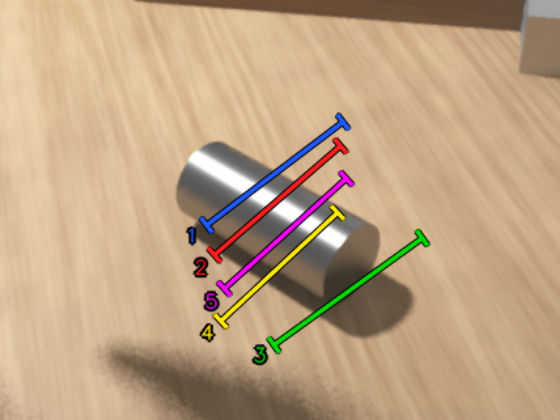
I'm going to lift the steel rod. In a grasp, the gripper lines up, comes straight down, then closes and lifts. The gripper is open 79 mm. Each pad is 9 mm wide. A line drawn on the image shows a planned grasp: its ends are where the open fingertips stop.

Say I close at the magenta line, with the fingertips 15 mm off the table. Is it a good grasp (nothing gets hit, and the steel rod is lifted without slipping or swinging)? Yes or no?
Yes
